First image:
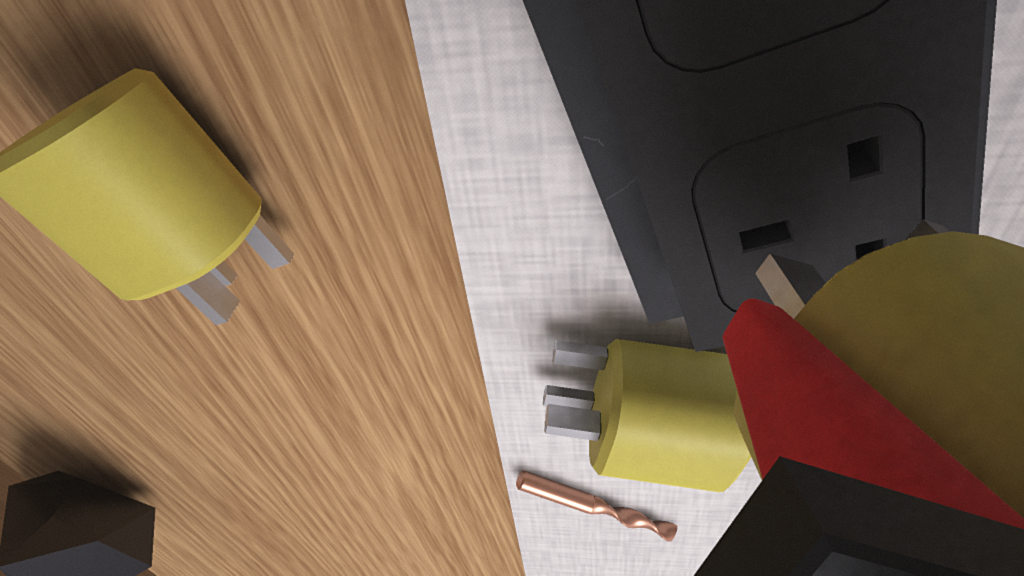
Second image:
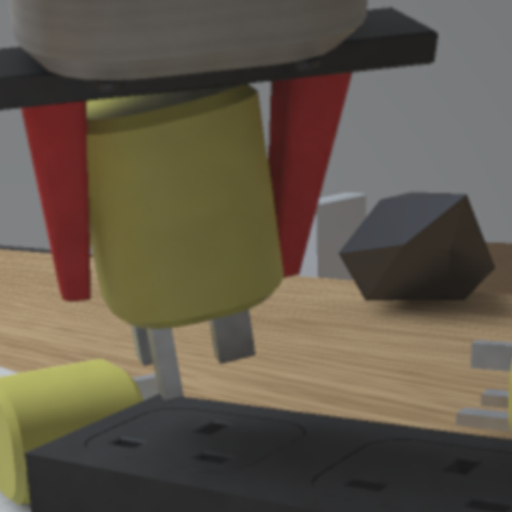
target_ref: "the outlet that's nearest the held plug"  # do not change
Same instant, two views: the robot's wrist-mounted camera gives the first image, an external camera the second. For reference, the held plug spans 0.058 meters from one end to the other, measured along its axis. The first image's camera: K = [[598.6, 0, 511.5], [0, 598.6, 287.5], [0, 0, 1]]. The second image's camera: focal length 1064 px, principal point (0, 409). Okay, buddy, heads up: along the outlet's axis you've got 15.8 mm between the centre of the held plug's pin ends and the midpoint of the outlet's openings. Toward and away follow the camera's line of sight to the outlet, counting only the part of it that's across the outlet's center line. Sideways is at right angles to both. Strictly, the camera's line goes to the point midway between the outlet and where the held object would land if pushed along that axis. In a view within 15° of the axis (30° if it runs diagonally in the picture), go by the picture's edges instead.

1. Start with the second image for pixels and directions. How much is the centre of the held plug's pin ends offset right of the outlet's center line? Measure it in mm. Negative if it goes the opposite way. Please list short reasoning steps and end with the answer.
Tip at (201, 366), outlet at (193, 436)
Gap along the axis ≈ 15.8 mm
Pushed straight in, it lands at (205, 435)
Its miss has a component of 12.4 px right
Scale that way ≈ 4.61 px/mm
Offset = 12.4 / 4.61 = 2.7 mm
=> 2.7
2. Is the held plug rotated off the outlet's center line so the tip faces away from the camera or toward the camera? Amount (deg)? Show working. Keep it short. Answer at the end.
If it were straight, the held plug would be seen about 76° from end-on
It's seen about 68° from end-on
Its rear end leans 76 - 68 = 8° toward the camera, so its tip points away from the camera
=> Away, 8°
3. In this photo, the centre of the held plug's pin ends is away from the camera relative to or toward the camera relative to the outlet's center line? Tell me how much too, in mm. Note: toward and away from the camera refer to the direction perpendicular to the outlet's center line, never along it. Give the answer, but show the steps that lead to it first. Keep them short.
The second image: tip at (201, 366), outlet at (193, 436)
The first image: tip at (821, 277), outlet at (809, 225)
Let g be the gap along the axis, d the offset away from the second image's camera, and s the offset to the right in the second image
s ≈ 2.7 mm
In the second image it looks 15.1 mm out along the axis: 0.95 g + 0.31 d = 15.1
In the first image it looks -1.5 mm across the axis (right is positive): -0.92 d - 0.39 s = -1.5
Solving: g = 15.7 mm, d = 0.5 mm
=> Away, 0.5 mm
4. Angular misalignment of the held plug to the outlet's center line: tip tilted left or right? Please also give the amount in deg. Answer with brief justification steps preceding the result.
Tip at (201, 366)
50 mm back along its center line: (162, 136)
If it were straight, that would be at (189, 129)
The difference has a component of 26.8 px left
At about 5.05 px/mm, that's 26.8 / 5.05 = 5.3 mm
Its rear end leans asin(5.3 / 50) = 6° that way, so its tip points right
=> Right, 6°
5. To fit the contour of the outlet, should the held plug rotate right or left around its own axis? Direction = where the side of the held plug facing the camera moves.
Right
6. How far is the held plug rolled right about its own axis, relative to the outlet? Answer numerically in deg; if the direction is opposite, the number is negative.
-43
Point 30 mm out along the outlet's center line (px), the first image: (865, 349)
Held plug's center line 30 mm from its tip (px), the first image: (935, 429)
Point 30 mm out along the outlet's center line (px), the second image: (185, 303)
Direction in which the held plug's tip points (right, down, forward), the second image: [0.23, 0.90, 0.37]
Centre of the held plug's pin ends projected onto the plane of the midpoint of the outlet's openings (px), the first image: (796, 220)
